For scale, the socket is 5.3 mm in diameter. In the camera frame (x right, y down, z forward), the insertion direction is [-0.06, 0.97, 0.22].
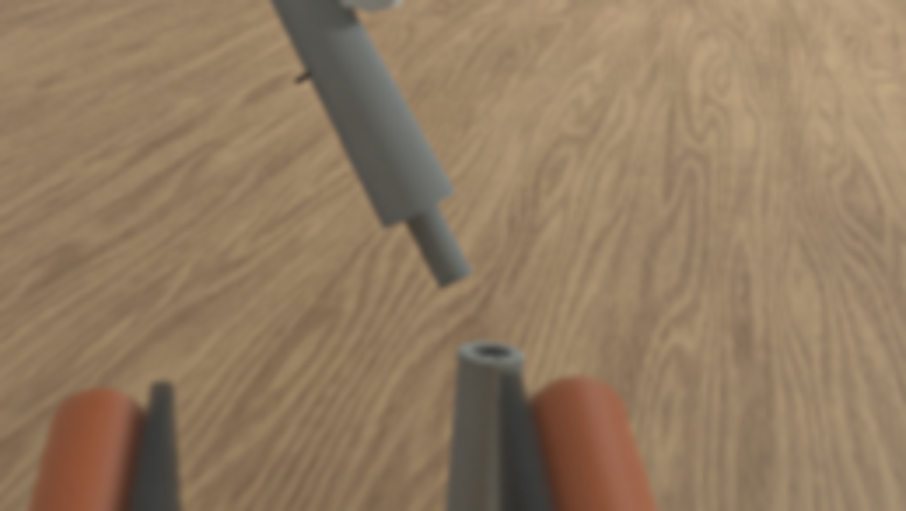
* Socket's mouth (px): [491, 351]
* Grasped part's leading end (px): [456, 280]
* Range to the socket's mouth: 23.9 cm
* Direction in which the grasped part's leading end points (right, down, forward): [0.47, 0.88, 0.03]
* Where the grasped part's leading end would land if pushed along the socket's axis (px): [451, 343]
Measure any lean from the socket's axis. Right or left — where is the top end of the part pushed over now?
It is pushed over to the left.
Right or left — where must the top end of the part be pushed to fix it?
It must be pushed to the right.
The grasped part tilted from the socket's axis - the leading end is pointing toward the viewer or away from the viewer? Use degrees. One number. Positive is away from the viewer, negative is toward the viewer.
-7
